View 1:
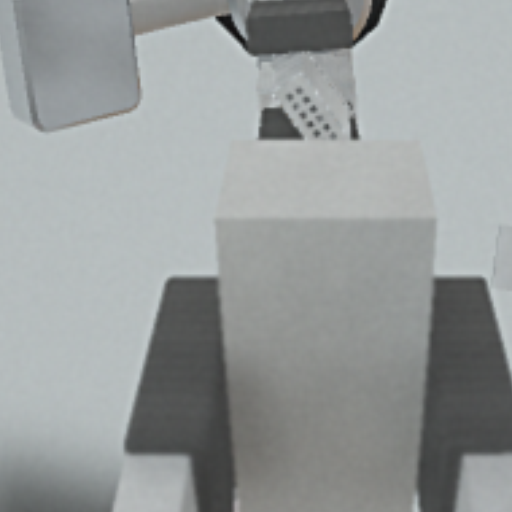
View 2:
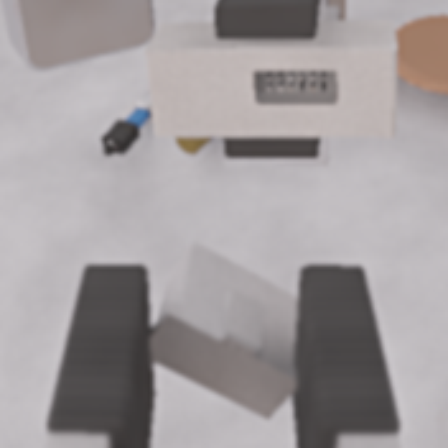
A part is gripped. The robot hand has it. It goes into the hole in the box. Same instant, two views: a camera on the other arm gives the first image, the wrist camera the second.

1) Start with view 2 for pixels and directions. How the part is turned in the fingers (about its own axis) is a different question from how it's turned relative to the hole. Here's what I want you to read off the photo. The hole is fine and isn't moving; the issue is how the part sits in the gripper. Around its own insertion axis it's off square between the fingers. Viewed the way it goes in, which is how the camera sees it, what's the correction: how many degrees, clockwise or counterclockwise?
30 degrees counterclockwise

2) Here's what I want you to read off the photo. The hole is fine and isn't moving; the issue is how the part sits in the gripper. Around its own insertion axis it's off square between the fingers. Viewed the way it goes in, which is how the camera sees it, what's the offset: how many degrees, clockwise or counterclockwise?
30 degrees clockwise

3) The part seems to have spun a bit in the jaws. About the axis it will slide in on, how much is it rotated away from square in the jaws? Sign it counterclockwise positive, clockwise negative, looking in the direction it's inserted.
-30°

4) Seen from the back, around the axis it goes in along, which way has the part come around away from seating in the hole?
Clockwise

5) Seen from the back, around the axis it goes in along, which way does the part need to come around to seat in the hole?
Counterclockwise

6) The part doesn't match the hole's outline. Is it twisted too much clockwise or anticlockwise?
clockwise

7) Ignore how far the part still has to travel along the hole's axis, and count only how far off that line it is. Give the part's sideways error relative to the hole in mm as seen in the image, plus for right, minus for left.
-4 mm

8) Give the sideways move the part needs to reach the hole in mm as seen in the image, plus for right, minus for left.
+4 mm
